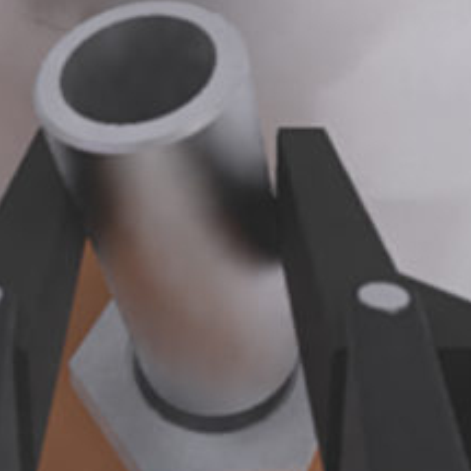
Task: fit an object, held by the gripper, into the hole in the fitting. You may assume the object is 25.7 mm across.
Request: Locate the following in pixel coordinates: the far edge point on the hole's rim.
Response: (215, 290)
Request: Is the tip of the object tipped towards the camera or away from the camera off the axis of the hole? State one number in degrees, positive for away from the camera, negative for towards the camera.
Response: 4
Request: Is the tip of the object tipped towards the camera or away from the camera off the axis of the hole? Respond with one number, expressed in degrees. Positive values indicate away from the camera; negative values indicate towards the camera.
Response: 4
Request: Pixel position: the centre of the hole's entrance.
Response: (212, 355)
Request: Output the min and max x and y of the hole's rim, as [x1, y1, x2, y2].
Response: [132, 290, 293, 428]
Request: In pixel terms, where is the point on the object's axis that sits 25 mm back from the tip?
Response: (190, 245)
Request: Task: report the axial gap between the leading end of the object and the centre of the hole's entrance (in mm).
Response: 3.7
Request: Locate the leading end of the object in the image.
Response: (219, 340)
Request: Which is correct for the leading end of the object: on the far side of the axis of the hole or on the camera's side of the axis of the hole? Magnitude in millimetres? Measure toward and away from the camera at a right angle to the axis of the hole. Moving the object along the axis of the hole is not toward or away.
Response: 0.3 mm to the far side
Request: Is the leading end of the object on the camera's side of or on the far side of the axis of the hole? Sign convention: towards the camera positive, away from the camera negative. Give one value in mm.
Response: -0.3
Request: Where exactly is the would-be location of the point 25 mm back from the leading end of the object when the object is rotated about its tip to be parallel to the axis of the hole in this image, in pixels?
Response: (224, 235)
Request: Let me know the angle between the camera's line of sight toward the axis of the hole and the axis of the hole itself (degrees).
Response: 35
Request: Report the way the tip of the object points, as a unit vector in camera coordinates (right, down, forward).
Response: [0.18, 0.70, 0.69]
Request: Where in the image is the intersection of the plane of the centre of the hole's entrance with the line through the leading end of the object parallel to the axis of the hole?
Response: (218, 354)
